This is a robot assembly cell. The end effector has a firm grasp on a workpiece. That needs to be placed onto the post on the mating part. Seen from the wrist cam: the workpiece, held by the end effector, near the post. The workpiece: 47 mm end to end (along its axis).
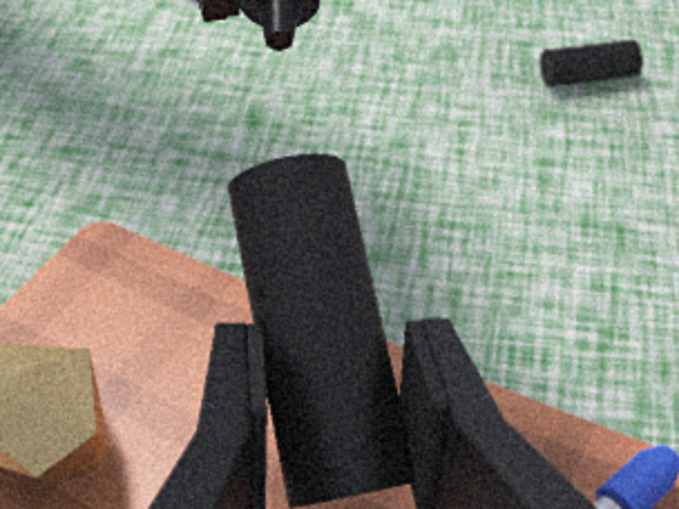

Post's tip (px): (279, 41)
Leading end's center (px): (286, 176)
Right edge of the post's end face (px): (293, 41)
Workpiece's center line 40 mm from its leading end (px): (342, 445)
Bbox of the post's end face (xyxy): [265, 31, 293, 50]
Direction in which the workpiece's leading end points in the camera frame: [-0.18, -0.90, 0.40]
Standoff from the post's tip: 2.46 cm
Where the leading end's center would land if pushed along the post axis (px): (287, 54)
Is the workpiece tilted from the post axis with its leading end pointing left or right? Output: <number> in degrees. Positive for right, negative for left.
-12
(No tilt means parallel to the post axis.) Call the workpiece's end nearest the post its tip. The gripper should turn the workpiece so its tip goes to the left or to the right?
So the tip goes to the right.
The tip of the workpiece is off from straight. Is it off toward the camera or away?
toward
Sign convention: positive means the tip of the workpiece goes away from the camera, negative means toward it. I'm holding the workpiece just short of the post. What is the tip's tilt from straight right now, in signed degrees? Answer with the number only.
-18
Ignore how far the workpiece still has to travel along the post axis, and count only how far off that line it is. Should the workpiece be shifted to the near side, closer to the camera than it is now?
Yes
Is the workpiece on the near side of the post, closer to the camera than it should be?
No
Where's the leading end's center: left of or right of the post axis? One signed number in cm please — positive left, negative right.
-0.13
